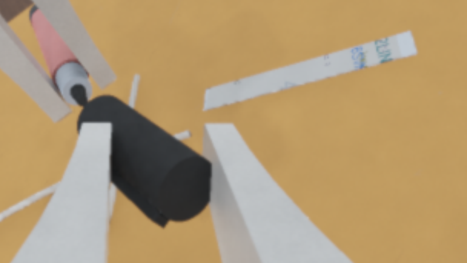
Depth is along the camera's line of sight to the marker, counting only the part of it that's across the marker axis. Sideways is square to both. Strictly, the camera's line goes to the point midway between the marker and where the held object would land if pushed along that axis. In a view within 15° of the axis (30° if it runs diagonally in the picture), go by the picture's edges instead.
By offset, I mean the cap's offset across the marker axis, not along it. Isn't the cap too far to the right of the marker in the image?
Yes
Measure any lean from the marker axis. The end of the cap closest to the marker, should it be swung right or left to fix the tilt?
It should be swung right.
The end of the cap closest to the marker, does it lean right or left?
It leans left.
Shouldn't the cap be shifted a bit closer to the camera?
No
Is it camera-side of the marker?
Yes.
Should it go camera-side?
No.
